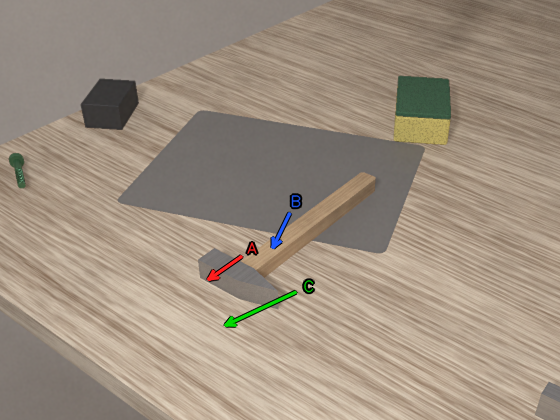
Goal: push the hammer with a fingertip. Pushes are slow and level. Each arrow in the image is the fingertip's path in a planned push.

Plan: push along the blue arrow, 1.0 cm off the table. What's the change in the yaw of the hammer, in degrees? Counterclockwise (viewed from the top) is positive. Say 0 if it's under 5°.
-12
